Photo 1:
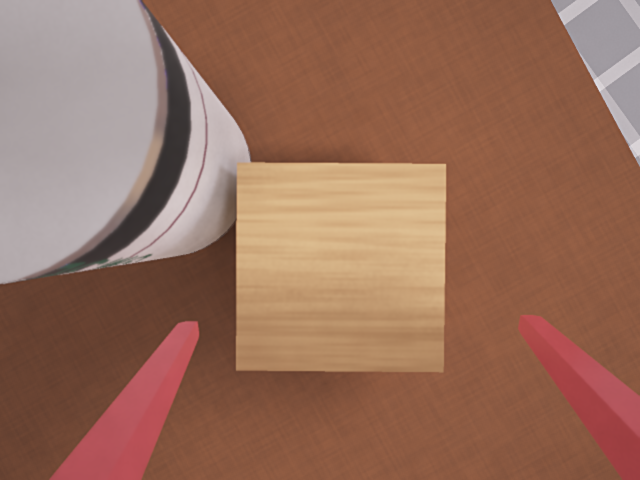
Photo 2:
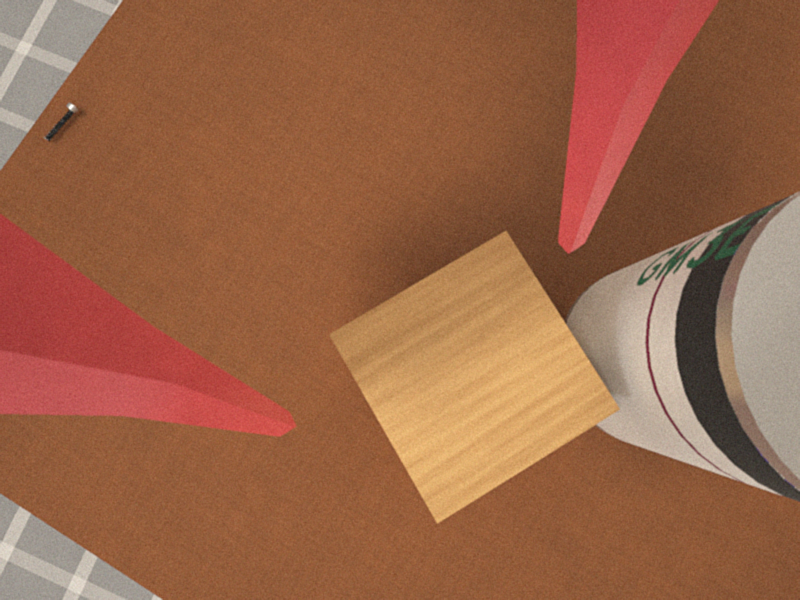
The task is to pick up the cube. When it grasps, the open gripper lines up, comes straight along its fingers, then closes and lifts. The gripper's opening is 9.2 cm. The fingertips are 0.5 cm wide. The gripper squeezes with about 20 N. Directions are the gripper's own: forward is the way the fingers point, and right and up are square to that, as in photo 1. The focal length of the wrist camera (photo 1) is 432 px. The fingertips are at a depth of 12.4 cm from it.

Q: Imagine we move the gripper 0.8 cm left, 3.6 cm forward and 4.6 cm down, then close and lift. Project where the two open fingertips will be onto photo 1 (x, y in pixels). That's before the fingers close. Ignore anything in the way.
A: [214, 377] and [443, 373]

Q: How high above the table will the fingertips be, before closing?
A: 1.8 cm

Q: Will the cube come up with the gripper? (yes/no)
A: no
